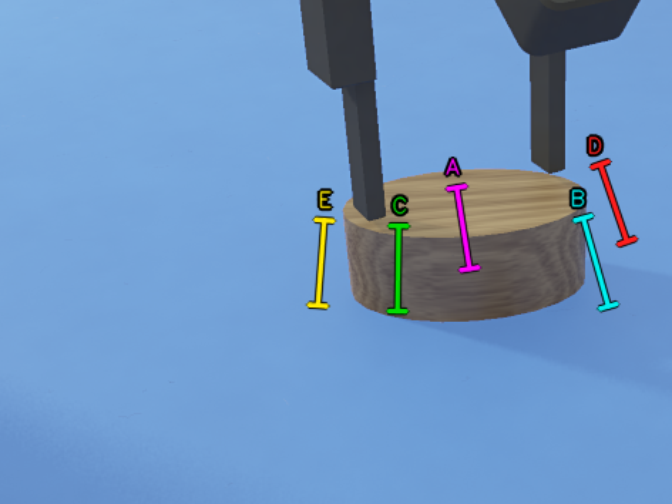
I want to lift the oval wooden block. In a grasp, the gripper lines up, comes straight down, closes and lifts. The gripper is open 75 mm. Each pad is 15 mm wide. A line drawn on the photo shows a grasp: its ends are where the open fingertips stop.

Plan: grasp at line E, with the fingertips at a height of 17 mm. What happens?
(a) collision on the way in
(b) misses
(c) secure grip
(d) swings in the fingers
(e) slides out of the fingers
b
